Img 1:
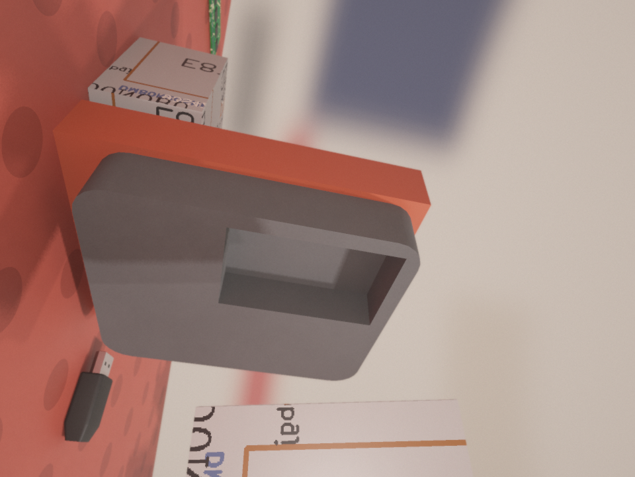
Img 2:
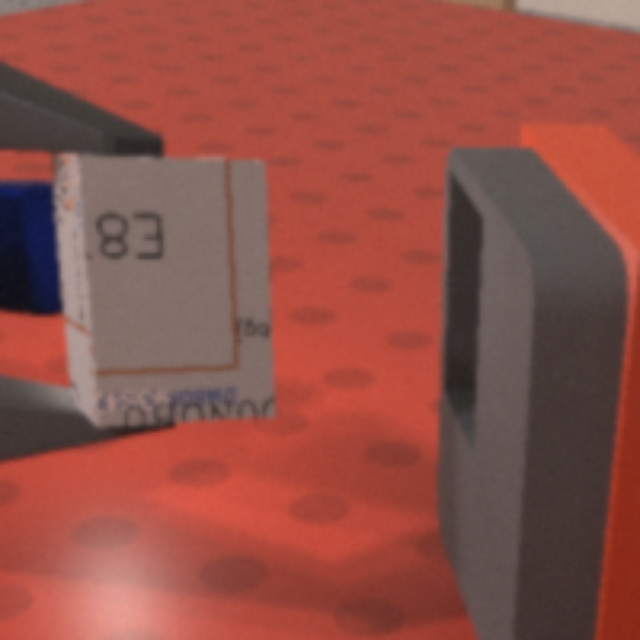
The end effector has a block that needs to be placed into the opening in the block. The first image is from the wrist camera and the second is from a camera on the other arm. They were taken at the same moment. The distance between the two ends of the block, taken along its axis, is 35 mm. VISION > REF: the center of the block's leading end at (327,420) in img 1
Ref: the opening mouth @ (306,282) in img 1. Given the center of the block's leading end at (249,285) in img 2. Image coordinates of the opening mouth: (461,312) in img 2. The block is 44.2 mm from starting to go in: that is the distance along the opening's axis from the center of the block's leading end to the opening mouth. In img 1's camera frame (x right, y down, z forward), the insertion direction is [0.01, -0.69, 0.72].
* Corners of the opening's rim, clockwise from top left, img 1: (226,227), (406,258), (369,325), (218,303)
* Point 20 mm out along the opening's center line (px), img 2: (369,314)
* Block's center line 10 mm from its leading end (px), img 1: (328,471)
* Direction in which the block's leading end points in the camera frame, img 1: [-0.02, -0.82, 0.57]
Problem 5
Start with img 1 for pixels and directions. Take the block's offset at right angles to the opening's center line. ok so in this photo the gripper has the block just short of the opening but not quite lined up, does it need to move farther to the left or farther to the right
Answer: farther to the left
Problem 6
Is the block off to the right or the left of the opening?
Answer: It's off to the right.
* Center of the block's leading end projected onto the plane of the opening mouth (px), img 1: (326,271)
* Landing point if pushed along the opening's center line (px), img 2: (456,281)
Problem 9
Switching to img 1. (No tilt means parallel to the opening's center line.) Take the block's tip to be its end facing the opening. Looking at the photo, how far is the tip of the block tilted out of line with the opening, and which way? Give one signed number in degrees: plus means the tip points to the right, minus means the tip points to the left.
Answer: -2°
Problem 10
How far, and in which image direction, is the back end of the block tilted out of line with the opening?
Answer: 2° to the right
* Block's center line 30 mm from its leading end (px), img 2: (100,287)
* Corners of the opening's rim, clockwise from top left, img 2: (449,168), (483,218), (473,455), (443,390)
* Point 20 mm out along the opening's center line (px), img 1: (304,338)
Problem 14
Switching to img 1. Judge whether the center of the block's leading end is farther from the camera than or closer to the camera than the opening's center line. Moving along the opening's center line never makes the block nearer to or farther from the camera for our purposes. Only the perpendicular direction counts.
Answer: Closer
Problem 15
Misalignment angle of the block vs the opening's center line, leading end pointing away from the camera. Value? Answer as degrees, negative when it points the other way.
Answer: -11
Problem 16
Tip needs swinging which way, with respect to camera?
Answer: Away from the camera.
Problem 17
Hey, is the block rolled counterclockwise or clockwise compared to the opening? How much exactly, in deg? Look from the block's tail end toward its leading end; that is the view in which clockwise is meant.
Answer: Counterclockwise, 15 degrees
